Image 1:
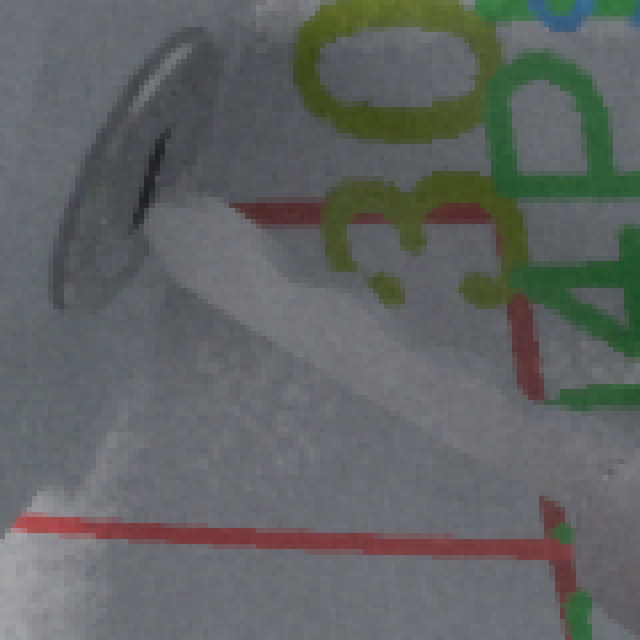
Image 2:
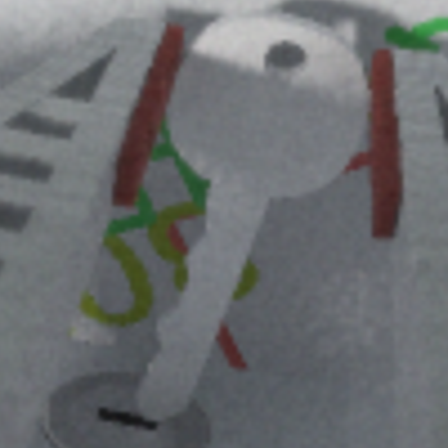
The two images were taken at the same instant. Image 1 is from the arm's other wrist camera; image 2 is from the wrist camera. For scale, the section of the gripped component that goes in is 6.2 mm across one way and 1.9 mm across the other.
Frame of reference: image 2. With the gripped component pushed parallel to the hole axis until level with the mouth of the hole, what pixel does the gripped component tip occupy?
[150, 417]
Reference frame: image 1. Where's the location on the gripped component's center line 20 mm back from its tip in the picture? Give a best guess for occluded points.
[442, 382]
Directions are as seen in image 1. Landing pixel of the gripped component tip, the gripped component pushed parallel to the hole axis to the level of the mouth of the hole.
[148, 203]
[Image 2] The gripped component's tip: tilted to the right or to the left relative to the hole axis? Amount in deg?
Left, 8°
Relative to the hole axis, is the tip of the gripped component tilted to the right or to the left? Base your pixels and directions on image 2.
Left
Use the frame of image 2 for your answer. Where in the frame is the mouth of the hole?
[127, 419]
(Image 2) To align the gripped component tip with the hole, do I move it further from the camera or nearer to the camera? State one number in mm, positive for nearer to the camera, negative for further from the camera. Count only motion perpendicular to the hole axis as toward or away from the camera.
1
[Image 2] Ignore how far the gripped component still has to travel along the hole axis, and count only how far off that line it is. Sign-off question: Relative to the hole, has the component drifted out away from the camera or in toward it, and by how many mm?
Out away from the camera, 1 mm
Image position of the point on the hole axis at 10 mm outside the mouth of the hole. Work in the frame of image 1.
[300, 258]
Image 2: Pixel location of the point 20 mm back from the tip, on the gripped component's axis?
[206, 274]
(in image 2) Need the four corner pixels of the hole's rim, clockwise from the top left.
[99, 407], [158, 419], [156, 431], [95, 419]
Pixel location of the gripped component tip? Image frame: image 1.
[153, 206]
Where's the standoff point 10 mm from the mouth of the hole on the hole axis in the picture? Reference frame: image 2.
[139, 352]
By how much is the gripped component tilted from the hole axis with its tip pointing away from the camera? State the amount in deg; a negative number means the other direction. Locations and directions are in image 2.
-4
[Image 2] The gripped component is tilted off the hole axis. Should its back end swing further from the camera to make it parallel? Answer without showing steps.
No
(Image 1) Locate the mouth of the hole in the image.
[149, 179]
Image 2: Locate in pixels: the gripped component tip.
[150, 414]
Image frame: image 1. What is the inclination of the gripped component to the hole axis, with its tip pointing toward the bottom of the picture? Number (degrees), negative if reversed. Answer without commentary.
-4
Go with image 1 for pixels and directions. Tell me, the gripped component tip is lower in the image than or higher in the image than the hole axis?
Lower
